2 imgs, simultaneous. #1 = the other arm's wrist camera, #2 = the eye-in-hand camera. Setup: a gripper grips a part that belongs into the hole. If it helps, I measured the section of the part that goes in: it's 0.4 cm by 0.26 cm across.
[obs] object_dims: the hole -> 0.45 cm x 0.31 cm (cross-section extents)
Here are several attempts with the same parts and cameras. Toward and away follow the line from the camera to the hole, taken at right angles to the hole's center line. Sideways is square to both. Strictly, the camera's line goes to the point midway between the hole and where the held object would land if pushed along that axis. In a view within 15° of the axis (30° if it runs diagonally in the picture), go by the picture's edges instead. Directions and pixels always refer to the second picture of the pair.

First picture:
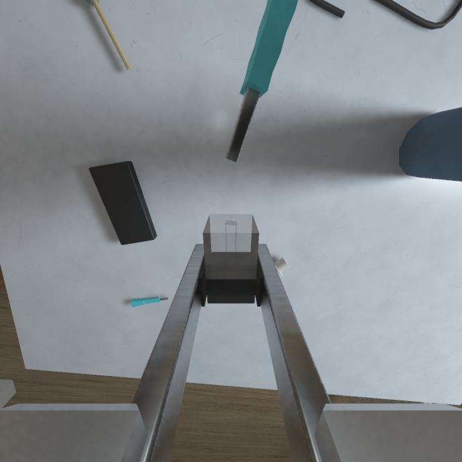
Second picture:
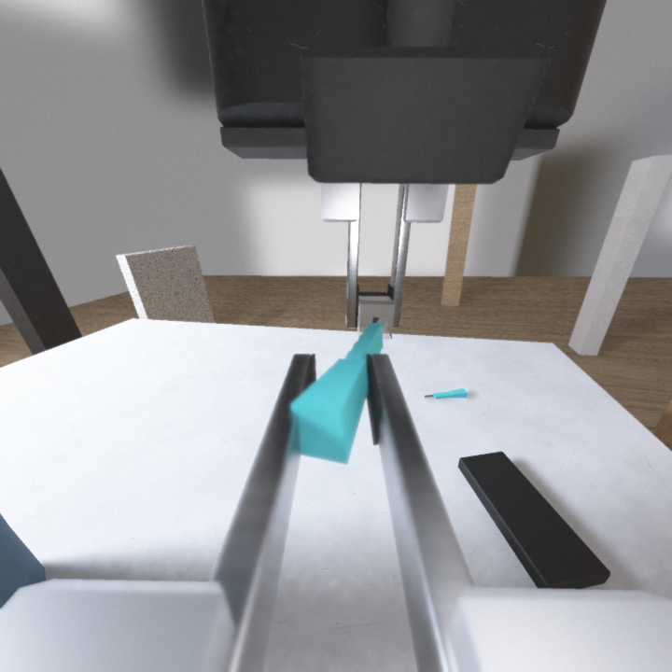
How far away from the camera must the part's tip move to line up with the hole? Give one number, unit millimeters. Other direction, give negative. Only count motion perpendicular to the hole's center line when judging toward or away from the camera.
+5.7
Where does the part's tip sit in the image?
(383, 321)

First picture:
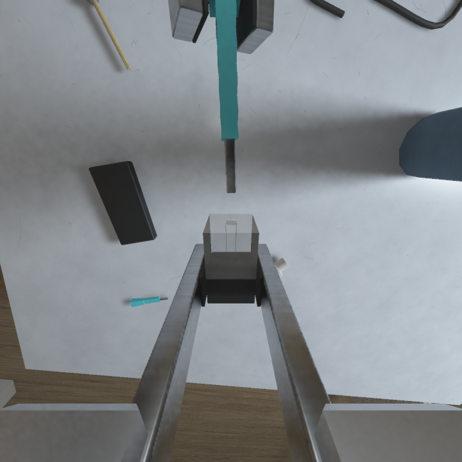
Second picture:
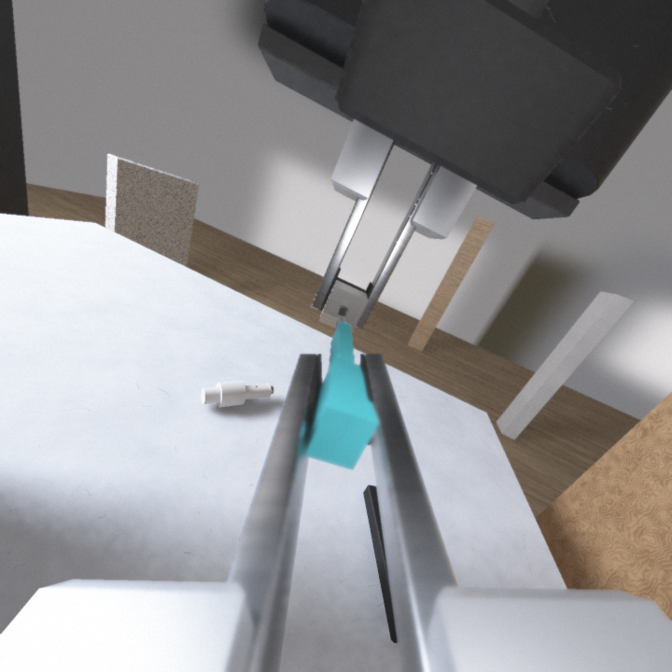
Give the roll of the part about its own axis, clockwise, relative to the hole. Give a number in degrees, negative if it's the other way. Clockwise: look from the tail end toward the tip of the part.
-3
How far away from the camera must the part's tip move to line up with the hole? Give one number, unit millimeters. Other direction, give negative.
-1.3
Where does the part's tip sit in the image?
(340, 320)

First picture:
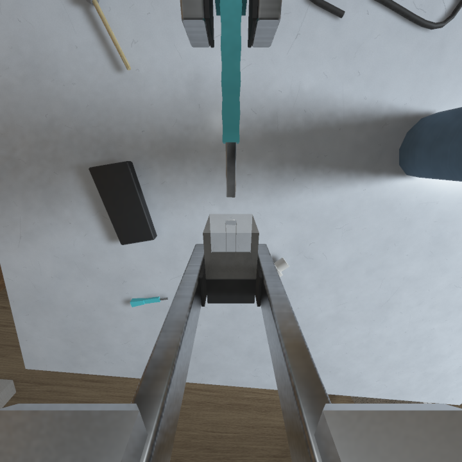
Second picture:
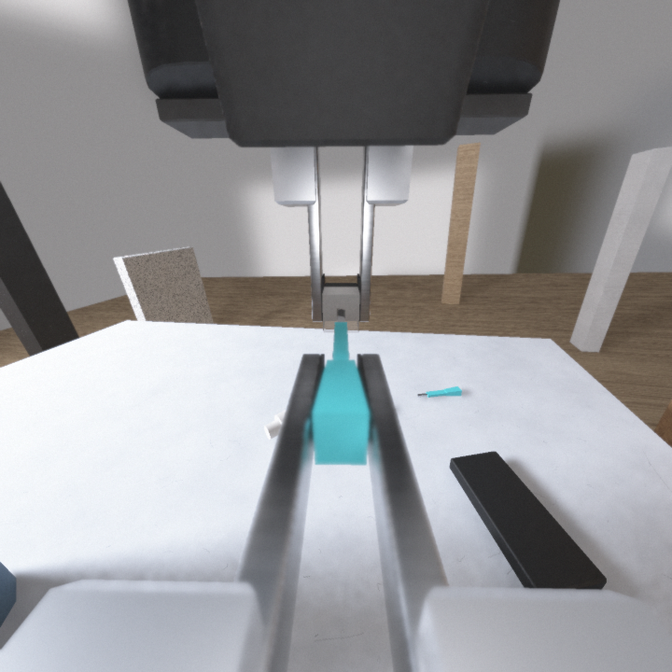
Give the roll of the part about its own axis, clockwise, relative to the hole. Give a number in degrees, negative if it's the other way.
0
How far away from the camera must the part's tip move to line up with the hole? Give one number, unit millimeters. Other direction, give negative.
0.0
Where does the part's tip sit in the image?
(340, 320)

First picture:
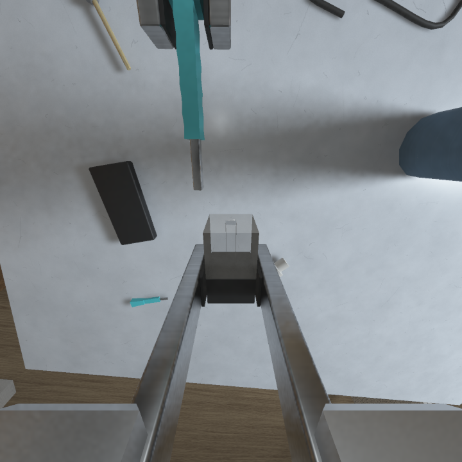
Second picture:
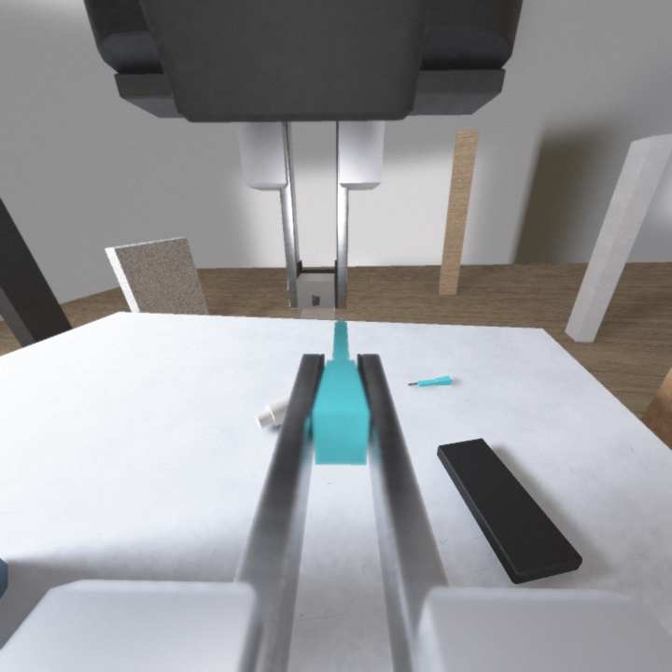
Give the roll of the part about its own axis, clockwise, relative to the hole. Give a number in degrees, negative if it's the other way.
0
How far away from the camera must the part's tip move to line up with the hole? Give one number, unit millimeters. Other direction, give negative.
-3.7
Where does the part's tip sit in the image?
(340, 320)
